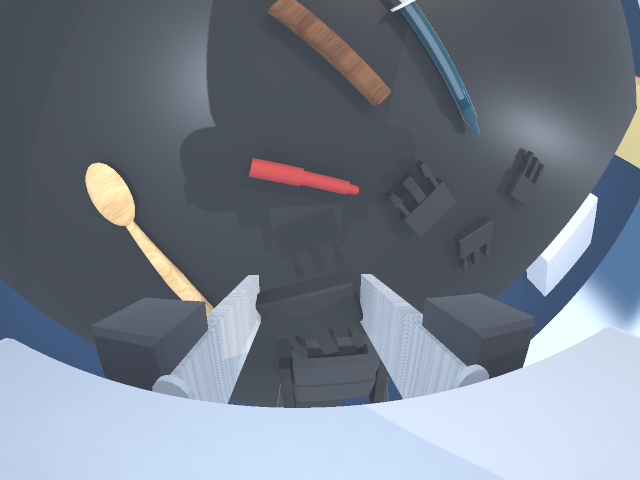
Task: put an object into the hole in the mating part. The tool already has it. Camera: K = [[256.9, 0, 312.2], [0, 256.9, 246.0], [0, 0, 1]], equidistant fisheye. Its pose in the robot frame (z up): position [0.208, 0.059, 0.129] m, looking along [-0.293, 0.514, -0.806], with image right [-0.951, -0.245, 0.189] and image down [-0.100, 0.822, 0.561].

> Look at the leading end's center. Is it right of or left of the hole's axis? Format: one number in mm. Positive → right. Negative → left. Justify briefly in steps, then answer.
Leading end at (331, 348), hole at (336, 351)
Gap along the axis ≈ 13.1 mm
Pushed straight in, it lands at (330, 362)
Its miss has a component of 4.6 px left
Scale that way ≈ 1.96 px/mm
Offset = 4.6 / 1.96 = 2.3 mm
Answer: -2.3
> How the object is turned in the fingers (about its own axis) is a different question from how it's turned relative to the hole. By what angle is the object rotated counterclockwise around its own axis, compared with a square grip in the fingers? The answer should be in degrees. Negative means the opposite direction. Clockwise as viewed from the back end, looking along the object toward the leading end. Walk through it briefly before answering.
Across its leading end, its midline runs from (301, 354) to (362, 341)
Square in the fingers, that would run from (301, 354) to (362, 341)
So it's rolled about 0°
Answer: 0
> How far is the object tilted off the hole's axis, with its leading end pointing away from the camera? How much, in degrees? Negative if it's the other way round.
+4
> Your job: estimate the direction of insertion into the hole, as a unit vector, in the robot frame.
[-0.26, 0.97, 0.02]
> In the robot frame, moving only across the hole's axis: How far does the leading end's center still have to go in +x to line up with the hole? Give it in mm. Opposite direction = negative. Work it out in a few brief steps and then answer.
Move right ≈ 2.3 mm, along [-0.92, -0.25, 0.31]
Move away from the camera ≈ 7.1 mm, along [-0.31, -0.07, -0.95]
x: 2.3 × -0.92 + 7.1 × -0.31 = -4.3 mm
Answer: -4.3
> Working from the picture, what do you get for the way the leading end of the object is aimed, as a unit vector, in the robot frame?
[-0.53, 0.85, 0.05]
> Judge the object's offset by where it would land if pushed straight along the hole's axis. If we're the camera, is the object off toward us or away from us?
toward us
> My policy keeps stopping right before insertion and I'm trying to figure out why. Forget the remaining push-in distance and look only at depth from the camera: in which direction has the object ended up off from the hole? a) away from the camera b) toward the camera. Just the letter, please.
b
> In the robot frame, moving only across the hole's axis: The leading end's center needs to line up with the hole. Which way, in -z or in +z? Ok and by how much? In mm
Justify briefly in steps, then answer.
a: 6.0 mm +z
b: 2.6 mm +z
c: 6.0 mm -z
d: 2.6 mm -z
Move right ≈ 2.3 mm, along [-0.92, -0.25, 0.31]
Move away from the camera ≈ 7.1 mm, along [-0.31, -0.07, -0.95]
z: 2.3 × 0.31 + 7.1 × -0.95 = -6.0 mm
Answer: c
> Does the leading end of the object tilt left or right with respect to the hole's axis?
right
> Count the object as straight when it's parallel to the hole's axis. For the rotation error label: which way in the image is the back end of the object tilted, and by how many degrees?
Left, 17°
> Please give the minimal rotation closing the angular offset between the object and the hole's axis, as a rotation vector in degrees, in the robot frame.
[-2, 0, -17]
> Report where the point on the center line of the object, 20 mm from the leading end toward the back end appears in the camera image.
(319, 324)
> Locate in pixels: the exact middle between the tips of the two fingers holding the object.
(310, 298)
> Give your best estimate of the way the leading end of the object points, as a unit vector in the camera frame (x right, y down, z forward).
[0.30, 0.78, 0.55]
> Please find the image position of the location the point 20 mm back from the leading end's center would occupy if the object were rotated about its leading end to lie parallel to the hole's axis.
(333, 322)
